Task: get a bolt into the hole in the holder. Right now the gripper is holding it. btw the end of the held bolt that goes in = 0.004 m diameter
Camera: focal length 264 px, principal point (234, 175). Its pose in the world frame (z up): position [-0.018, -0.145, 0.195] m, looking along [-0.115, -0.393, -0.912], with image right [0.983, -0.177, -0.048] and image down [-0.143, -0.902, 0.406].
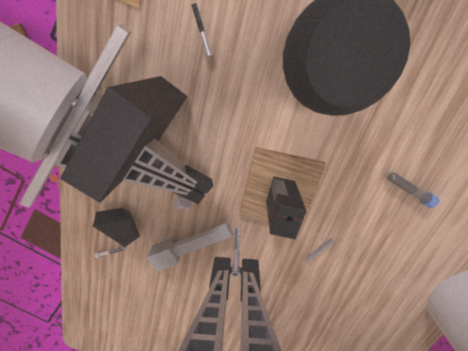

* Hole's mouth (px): (289, 219)
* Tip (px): (237, 229)
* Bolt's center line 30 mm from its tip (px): (235, 272)
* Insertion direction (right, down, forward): [0.05, -0.41, 0.91]
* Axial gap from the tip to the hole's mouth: 5 mm
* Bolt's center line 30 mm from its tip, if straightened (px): (235, 262)
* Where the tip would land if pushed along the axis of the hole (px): (237, 224)
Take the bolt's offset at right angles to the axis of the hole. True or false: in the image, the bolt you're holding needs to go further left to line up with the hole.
False
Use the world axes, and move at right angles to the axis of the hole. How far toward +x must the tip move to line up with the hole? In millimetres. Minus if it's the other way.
+34
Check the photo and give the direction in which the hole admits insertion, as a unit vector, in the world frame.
[0.00, 0.00, -1.00]
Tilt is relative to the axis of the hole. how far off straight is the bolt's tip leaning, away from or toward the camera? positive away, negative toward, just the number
-16°
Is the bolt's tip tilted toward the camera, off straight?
Yes.
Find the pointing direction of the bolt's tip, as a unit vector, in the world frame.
[0.05, 0.27, -0.96]
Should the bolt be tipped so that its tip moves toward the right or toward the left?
Its tip should move toward the left.
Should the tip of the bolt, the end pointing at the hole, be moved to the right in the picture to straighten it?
No
